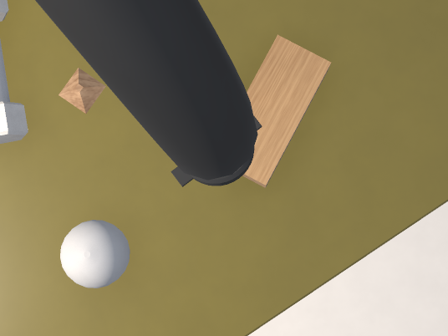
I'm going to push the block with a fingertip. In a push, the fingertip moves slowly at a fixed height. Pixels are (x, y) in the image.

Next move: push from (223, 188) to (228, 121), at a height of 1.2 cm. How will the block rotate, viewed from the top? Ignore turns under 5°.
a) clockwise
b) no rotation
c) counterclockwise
a
